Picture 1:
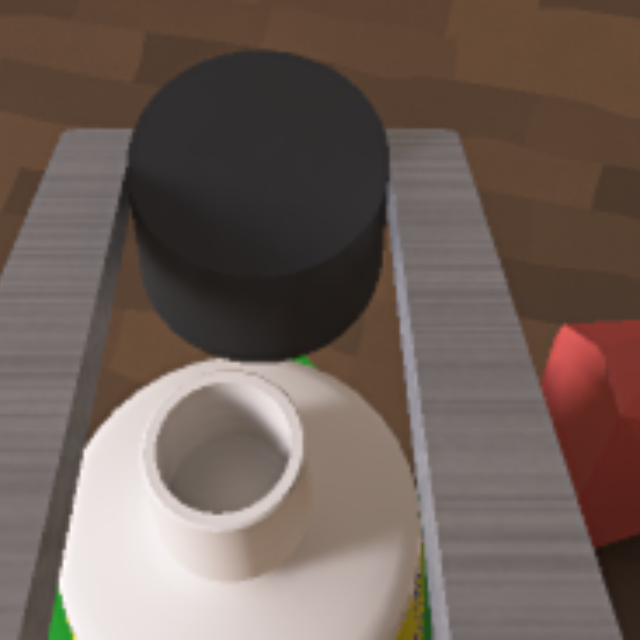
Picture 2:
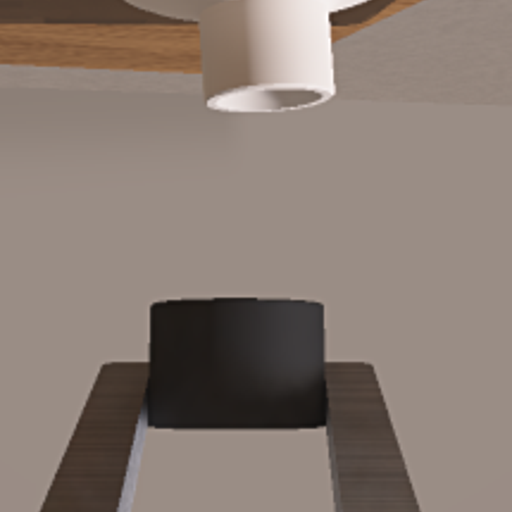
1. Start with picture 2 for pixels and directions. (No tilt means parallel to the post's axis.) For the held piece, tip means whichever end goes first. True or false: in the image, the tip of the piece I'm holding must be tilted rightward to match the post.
False

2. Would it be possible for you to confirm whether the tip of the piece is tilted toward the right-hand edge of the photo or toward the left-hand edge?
It is tilted toward the right-hand edge.

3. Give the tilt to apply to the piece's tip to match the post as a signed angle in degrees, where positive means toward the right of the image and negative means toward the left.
-4°

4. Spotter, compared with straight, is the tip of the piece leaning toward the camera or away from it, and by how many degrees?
Away from the camera, 4°

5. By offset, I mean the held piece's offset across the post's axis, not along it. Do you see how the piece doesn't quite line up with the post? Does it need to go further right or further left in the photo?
It needs to go further right.

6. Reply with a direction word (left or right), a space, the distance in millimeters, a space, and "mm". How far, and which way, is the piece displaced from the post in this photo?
left 6 mm

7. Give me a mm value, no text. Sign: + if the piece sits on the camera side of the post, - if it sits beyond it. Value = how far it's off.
-6

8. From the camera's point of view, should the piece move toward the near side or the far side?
Toward the near side.
